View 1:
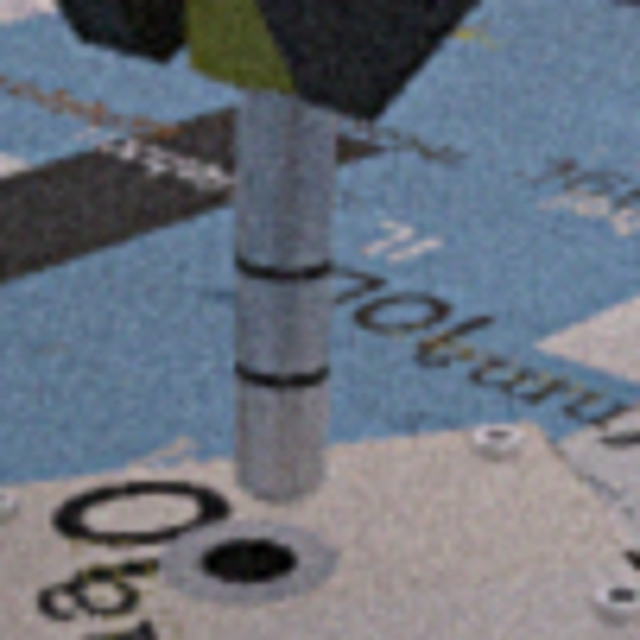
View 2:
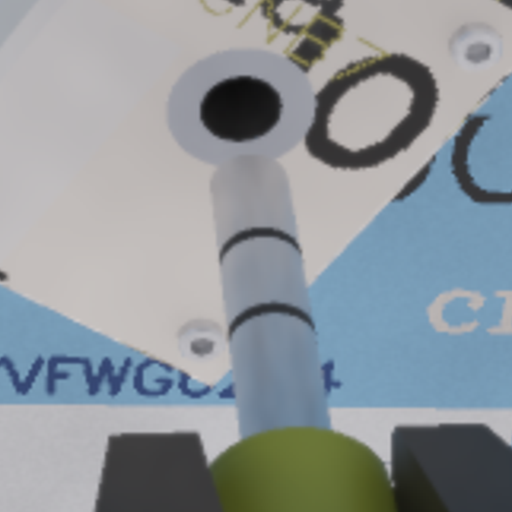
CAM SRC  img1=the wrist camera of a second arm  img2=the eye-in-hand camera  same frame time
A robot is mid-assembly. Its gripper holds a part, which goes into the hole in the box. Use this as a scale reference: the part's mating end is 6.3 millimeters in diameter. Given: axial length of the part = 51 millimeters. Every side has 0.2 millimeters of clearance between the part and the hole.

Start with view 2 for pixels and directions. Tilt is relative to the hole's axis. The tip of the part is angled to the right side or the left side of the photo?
It is angled to the right side.

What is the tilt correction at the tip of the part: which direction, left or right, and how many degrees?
Left, 2°

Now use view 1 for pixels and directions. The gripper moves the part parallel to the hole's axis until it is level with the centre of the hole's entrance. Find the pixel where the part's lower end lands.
x=280, y=541

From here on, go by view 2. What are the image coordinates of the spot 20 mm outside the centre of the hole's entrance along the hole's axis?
x=276, y=286

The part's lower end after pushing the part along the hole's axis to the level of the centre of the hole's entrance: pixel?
x=241, y=143

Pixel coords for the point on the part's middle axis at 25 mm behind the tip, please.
x=285, y=430

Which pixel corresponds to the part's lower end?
x=248, y=175

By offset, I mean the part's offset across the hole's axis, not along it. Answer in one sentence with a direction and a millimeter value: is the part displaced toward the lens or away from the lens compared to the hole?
It is displaced 3.6 mm away from the lens.

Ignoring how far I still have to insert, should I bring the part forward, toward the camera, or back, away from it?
I should bring it forward.

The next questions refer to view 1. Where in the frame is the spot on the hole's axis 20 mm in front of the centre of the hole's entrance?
x=238, y=288

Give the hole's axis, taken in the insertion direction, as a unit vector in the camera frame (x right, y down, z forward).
[-0.04, 0.87, 0.50]

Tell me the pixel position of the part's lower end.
x=279, y=490

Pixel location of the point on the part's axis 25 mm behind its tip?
x=286, y=140

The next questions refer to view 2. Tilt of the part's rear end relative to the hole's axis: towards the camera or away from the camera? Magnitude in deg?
Away, 1°

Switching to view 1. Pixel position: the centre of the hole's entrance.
x=248, y=561

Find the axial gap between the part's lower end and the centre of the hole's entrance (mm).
4.0 mm

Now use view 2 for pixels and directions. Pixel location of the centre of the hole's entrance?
x=240, y=109
